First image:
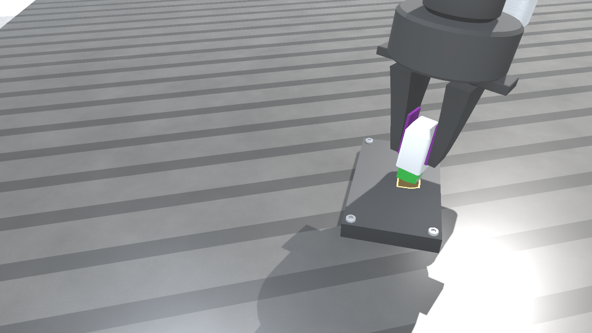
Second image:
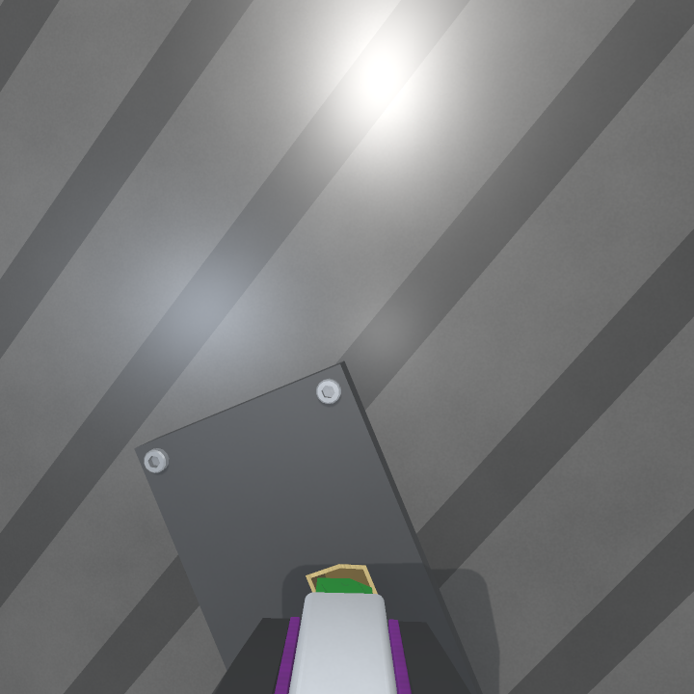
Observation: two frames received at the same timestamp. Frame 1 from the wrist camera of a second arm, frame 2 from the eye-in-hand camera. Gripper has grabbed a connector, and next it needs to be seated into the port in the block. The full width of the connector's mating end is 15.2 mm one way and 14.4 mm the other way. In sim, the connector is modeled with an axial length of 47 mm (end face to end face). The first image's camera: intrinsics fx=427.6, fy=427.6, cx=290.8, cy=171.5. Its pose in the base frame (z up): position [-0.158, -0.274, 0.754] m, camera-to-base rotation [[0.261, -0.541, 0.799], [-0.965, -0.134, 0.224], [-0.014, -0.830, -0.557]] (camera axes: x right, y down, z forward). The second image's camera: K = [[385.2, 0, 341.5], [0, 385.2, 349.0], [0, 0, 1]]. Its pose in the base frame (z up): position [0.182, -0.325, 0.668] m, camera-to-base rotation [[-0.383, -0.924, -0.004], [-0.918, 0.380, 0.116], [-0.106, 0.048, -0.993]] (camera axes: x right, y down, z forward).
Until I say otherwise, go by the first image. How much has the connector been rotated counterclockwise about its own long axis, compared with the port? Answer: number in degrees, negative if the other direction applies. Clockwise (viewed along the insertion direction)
-23

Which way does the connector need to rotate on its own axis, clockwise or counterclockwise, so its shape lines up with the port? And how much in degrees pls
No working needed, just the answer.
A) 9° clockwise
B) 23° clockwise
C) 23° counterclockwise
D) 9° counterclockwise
C

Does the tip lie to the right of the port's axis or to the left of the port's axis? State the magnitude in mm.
0 mm
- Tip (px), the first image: x=409, y=177
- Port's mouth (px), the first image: x=408, y=181
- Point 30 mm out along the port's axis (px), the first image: x=414, y=147
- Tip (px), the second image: x=344, y=606
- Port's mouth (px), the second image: x=345, y=595
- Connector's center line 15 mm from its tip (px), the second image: x=343, y=651
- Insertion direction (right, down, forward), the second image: [0.11, -0.05, 0.99]
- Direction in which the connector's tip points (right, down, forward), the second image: [0.02, -0.01, 1.00]
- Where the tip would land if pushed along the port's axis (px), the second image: x=345, y=595
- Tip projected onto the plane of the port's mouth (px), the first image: x=408, y=181
